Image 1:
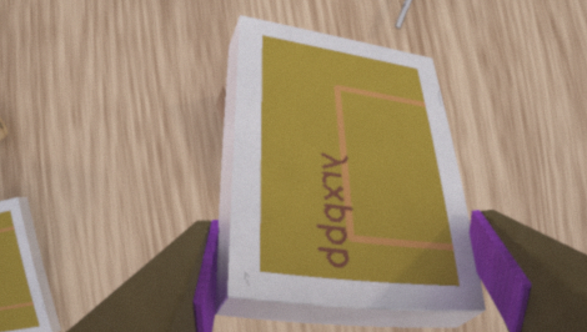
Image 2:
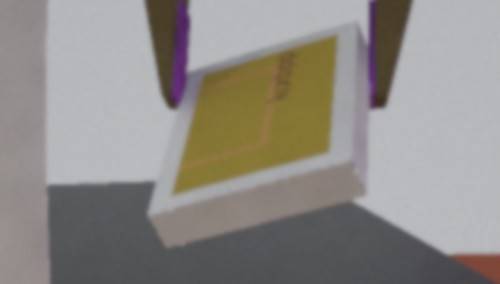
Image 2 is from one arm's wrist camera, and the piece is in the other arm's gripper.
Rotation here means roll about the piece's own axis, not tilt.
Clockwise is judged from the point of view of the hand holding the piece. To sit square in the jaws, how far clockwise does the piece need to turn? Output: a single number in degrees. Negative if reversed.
-18

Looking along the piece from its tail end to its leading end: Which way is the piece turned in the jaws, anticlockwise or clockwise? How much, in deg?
18 degrees clockwise

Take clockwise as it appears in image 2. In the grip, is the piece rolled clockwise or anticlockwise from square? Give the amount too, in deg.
18 degrees anticlockwise

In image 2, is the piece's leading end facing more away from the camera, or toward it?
Toward
